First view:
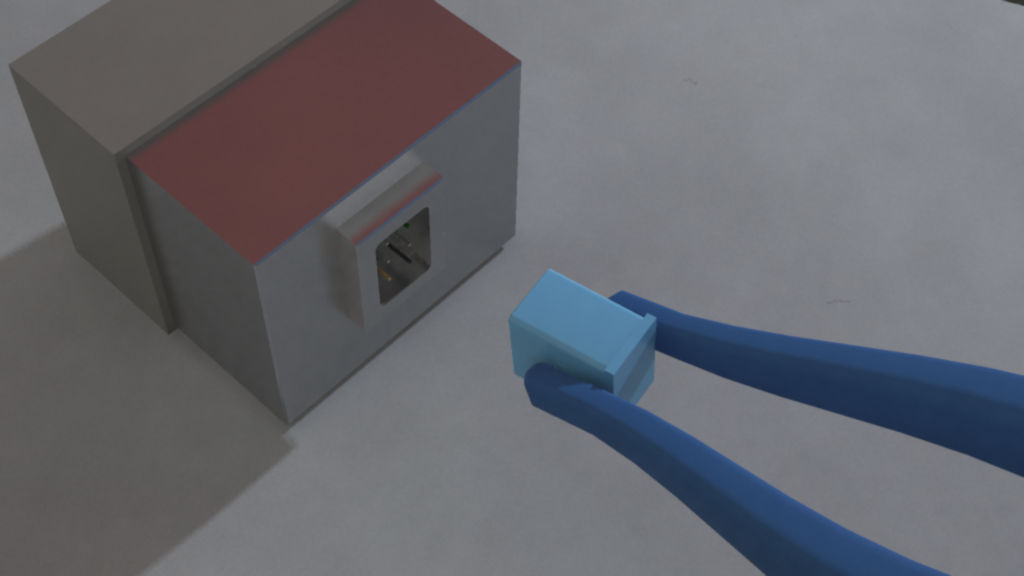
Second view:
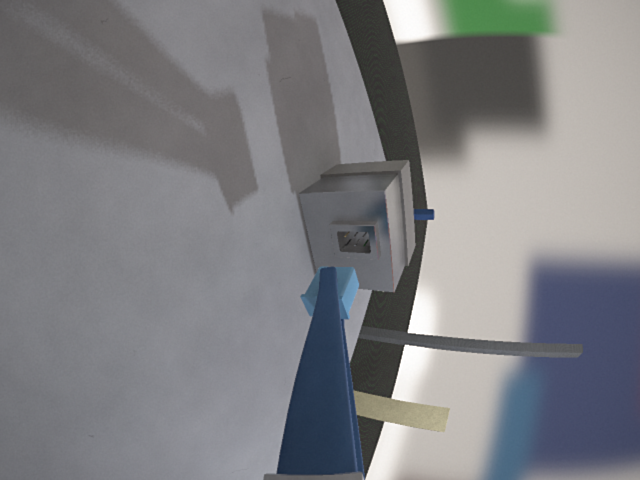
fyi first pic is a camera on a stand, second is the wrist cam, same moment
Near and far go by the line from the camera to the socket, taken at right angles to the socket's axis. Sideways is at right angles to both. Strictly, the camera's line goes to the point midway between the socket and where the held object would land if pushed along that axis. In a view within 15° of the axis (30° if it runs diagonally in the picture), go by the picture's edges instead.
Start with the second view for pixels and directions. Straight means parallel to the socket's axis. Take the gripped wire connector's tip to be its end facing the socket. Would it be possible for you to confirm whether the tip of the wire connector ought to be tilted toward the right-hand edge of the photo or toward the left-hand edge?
It ought to be tilted toward the right-hand edge.
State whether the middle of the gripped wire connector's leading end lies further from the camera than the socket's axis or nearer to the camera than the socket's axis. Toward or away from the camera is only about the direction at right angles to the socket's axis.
Further
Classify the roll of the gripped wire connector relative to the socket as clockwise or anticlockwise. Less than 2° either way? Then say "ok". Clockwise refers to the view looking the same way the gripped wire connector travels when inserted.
Anticlockwise
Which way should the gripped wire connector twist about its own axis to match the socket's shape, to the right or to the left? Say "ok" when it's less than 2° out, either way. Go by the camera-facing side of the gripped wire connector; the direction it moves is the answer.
Right
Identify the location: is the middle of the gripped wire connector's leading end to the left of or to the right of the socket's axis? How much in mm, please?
Right, 5 mm
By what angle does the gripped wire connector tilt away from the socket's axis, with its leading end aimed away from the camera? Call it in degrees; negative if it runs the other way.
-5
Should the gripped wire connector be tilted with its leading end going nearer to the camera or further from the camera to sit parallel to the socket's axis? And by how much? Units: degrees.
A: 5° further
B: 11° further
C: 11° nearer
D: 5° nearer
A
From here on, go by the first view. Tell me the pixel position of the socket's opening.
(404, 257)
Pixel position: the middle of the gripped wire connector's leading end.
(531, 321)
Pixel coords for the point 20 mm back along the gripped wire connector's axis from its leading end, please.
(617, 368)
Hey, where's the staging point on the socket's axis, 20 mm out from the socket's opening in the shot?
(474, 313)
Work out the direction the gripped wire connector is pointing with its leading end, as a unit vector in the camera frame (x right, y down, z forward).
[-0.82, -0.44, 0.37]
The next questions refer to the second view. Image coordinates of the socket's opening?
(353, 242)
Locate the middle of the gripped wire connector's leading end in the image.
(339, 276)
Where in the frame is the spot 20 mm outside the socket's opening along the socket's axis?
(341, 258)
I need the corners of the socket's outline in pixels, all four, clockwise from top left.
(336, 231), (368, 232), (371, 253), (340, 251)
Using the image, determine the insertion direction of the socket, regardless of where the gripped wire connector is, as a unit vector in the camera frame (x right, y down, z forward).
[0.43, -0.45, 0.78]
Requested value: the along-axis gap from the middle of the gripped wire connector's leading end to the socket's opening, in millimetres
30 mm
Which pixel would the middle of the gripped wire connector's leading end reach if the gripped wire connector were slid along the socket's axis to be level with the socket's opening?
(357, 250)
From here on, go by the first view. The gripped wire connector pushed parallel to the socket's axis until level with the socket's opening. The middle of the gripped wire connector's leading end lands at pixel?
(422, 236)
